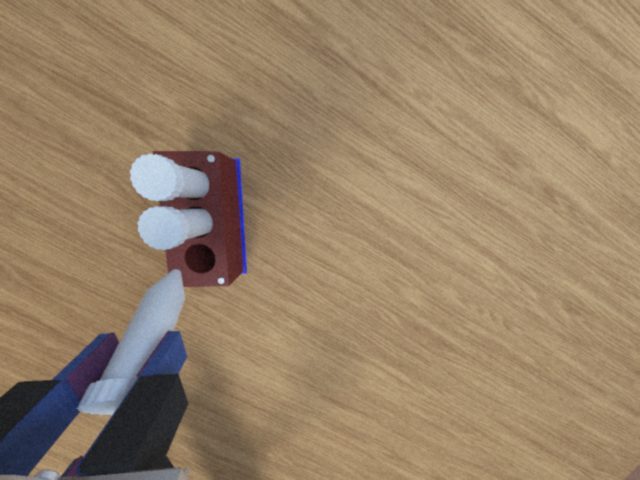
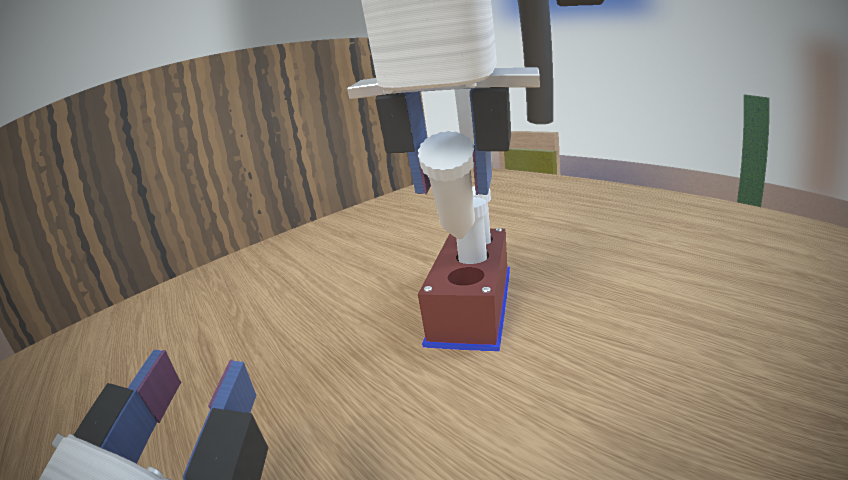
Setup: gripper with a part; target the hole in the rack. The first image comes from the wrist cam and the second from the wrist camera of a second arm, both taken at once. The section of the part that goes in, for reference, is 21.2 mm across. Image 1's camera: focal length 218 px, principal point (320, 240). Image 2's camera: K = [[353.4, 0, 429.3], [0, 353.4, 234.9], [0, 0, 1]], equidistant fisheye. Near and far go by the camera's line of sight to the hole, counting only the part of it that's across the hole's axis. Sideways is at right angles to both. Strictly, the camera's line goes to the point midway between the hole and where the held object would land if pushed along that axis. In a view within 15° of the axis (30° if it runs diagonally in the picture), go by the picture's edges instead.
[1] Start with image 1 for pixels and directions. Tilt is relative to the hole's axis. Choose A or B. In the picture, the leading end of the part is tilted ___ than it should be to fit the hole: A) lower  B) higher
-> B

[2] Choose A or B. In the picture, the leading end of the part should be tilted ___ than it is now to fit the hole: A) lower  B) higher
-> A

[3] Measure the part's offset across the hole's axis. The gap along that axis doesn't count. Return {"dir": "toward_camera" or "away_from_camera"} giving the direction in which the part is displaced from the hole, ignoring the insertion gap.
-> {"dir": "away_from_camera"}
